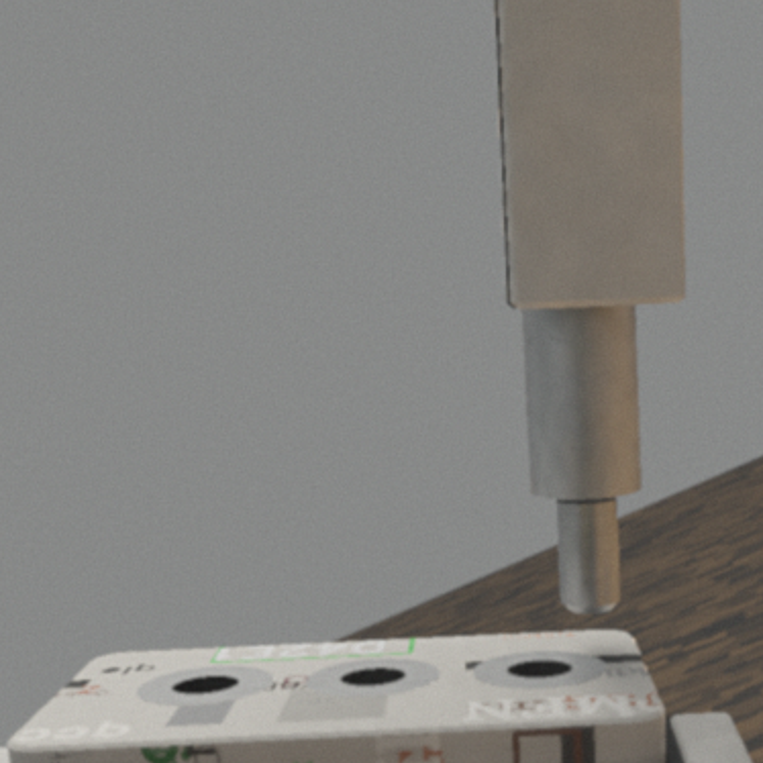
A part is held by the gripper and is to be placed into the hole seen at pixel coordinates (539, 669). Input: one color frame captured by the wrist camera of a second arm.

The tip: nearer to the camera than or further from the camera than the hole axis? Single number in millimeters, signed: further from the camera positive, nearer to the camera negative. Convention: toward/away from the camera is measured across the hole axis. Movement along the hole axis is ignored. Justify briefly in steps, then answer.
Tip at [591, 608], hole at [539, 669]
Gap along the axis ≈ 3.9 mm
Pushed straight in, it lands at [592, 649]
Its miss has a component of 18.1 px further from the camera
Scale that way ≈ 3.03 px/mm
Offset = 18.1 / 3.03 = 6.0 mm
=> 6.0
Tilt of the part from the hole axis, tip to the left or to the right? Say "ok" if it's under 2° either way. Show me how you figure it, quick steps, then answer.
Tip at [591, 608]
20 mm back along its center line: [582, 390]
If it were straight, that would be at [584, 390]
The difference has a component of 2.1 px to the left
At about 11.22 px/mm, that's 2.1 / 11.22 = 0.2 mm
Its back end leans asin(0.2 / 20) = 1° that way, so its tip points to the right
=> ok
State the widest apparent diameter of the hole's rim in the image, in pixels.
65
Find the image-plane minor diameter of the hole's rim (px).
18
